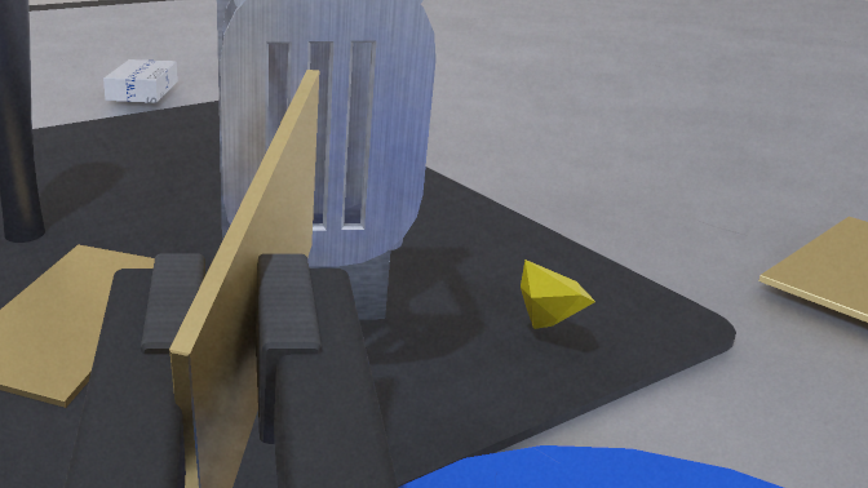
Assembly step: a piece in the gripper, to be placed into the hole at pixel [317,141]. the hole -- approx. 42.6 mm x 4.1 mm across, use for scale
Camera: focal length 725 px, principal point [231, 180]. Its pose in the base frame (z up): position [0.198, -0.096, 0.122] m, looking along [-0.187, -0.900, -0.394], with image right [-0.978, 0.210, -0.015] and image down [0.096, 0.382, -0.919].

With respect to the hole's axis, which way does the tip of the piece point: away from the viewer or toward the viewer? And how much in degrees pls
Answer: toward, 5°

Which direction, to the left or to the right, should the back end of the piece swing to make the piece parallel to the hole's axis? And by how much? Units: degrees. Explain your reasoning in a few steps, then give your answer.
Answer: Tip at [309, 163]
50 mm back along its center line: [240, 342]
If it were straight, that would be at [346, 301]
The difference has a component of 115.8 px to the left
At about 7.13 px/mm, that's 115.8 / 7.13 = 16.2 mm
Its back end leans asin(16.2 / 50) = 19° that way, so its tip points to the right
Answer: right, 19°

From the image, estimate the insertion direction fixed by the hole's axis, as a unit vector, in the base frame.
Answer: [-0.21, -0.98, 0.00]

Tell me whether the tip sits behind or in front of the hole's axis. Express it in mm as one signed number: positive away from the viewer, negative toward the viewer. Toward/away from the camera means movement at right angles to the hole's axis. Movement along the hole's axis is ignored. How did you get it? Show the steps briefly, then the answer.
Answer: Tip at [309, 163], hole at [317, 141]
Gap along the axis ≈ 15.0 mm
Pushed straight in, it lands at [303, 138]
Its miss has a component of 7.0 px toward the viewer
Scale that way ≈ 4.28 px/mm
Offset = 7.0 / 4.28 = 1.6 mm
Answer: -1.6

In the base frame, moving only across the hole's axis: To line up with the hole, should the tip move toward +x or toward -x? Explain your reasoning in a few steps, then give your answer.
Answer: Move to the right ≈ 2.9 mm, along [-0.94, 0.20, 0.29]
Move away from the viewer ≈ 1.6 mm, along [-0.28, 0.06, -0.96]
x: 2.9 × -0.94 + 1.6 × -0.28 = -3.2 mm
Answer: -x

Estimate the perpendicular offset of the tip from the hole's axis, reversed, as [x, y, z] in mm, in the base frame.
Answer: [-3.2, 0.7, -0.7]

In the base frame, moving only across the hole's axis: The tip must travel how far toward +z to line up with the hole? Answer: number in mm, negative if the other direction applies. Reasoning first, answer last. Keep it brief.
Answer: Move to the right ≈ 2.9 mm, along [-0.94, 0.20, 0.29]
Move away from the viewer ≈ 1.6 mm, along [-0.28, 0.06, -0.96]
z: 2.9 × 0.29 + 1.6 × -0.96 = -0.7 mm
Answer: -0.7

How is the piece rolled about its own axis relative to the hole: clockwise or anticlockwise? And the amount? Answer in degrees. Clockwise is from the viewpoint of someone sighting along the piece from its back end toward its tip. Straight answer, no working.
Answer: clockwise, 1°
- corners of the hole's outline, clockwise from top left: [311, 44], [331, 44], [323, 227], [305, 228]
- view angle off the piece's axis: 34°
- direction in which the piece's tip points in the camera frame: [0.29, -0.53, 0.80]
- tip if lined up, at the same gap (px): [326, 166]
